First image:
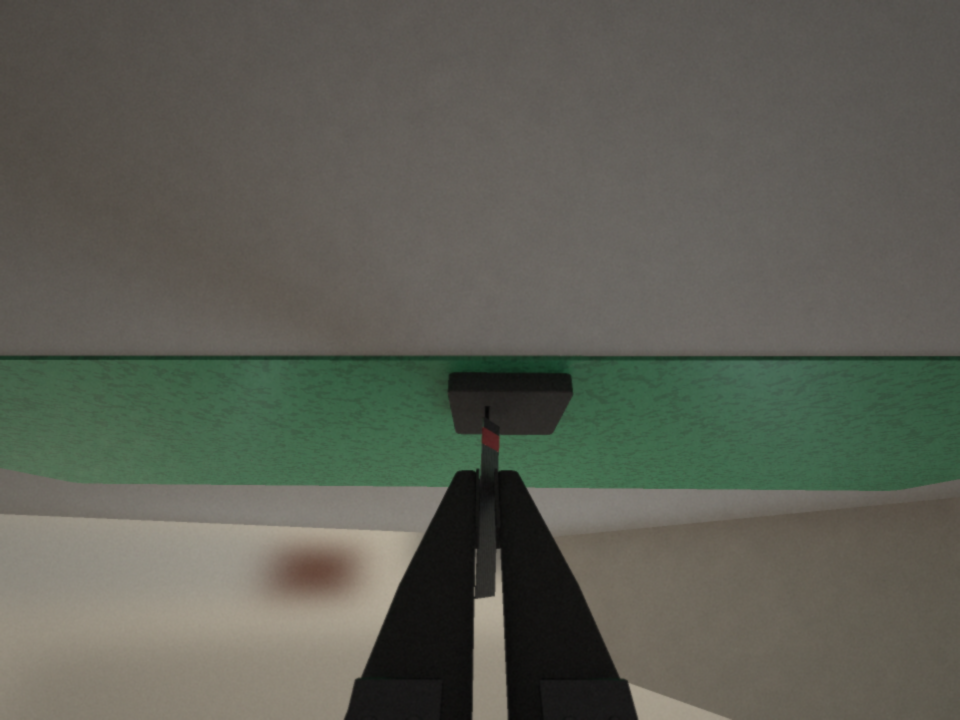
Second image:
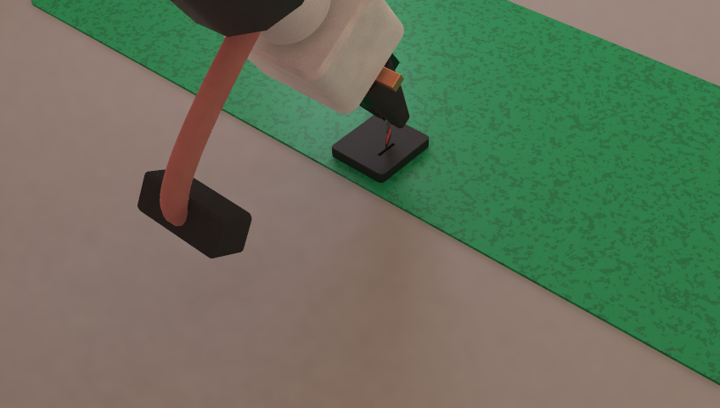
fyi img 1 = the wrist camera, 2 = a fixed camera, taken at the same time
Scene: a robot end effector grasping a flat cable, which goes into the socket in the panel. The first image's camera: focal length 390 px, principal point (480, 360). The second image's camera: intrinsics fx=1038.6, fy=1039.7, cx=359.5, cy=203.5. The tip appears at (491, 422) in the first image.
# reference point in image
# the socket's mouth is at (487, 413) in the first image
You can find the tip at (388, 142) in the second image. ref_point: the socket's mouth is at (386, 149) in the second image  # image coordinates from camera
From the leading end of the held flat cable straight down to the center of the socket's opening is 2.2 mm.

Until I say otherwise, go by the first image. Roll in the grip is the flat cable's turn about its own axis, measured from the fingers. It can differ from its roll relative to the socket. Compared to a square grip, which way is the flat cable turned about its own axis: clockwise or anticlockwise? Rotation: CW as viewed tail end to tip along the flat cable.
Anticlockwise
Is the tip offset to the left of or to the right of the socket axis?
Right
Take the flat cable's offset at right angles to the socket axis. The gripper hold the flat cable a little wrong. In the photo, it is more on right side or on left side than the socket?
Right side
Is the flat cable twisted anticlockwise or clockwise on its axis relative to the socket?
Anticlockwise
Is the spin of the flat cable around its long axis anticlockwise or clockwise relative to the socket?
Anticlockwise
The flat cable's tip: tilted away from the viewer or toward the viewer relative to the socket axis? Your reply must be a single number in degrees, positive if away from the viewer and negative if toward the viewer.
-1
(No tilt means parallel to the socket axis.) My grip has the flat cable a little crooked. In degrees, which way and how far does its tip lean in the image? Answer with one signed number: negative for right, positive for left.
-2°
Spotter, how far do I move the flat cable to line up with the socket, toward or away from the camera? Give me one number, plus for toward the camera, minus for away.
+3.8 mm
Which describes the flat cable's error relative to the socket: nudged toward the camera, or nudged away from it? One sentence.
It's nudged away from the camera.
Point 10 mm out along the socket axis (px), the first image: (487, 439)
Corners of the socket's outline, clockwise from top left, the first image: (485, 406), (489, 406), (489, 419), (485, 419)
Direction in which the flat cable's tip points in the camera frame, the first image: [0.05, -0.90, 0.44]
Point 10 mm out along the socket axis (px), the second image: (386, 137)
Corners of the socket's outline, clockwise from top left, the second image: (377, 154), (392, 143), (394, 144), (379, 155)
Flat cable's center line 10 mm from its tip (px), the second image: (388, 130)
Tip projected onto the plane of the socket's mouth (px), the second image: (388, 145)
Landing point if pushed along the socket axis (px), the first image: (491, 416)
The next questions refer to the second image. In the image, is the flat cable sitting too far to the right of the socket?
Yes
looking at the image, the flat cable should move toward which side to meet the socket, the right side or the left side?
the left side
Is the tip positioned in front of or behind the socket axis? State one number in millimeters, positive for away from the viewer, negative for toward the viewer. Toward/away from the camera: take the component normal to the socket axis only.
4.0
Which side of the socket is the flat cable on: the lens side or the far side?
the far side
